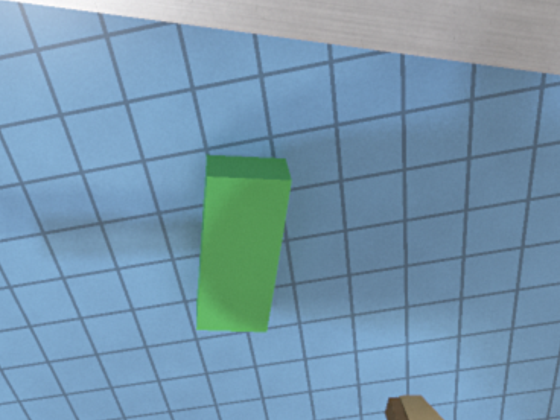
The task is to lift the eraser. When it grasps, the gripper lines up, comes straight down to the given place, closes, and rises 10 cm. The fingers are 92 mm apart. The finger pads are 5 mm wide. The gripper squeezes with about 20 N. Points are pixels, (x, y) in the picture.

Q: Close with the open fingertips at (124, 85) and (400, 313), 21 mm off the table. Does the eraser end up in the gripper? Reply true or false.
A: false
